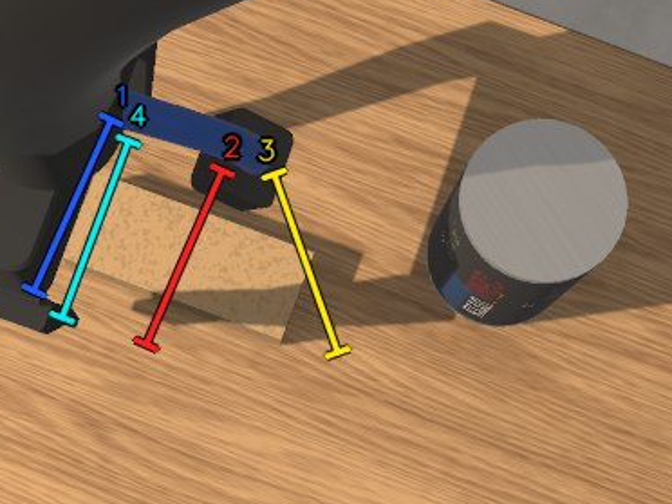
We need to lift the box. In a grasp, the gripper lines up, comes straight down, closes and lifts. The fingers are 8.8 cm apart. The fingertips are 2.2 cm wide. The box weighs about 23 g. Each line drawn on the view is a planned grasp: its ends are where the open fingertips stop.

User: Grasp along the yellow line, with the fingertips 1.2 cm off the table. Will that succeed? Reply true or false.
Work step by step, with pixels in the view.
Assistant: Open fingertips: (274, 174) and (337, 352)
Way in: clear.
The fingers overlap it by 0.8 cm from their tips.
They meet a corner or a slope.
That's too steep for friction to hold.
Answer: false
